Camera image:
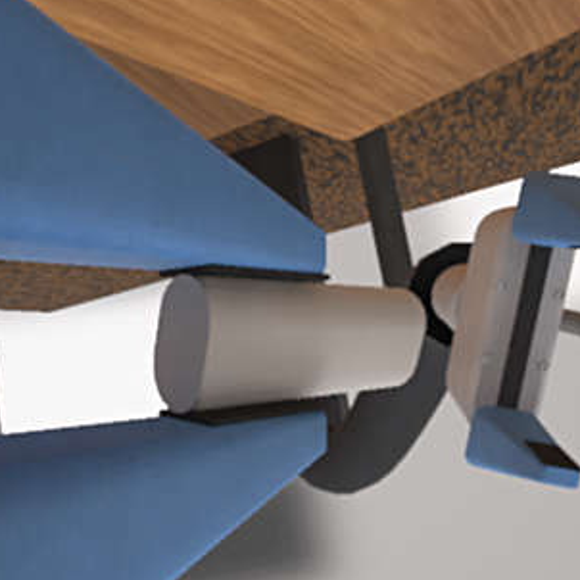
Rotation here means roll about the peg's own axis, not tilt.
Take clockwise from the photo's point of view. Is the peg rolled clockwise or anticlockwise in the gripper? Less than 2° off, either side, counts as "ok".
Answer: Clockwise
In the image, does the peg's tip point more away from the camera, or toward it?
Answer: Away
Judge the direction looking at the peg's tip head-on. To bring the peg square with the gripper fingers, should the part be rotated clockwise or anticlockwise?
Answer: Clockwise
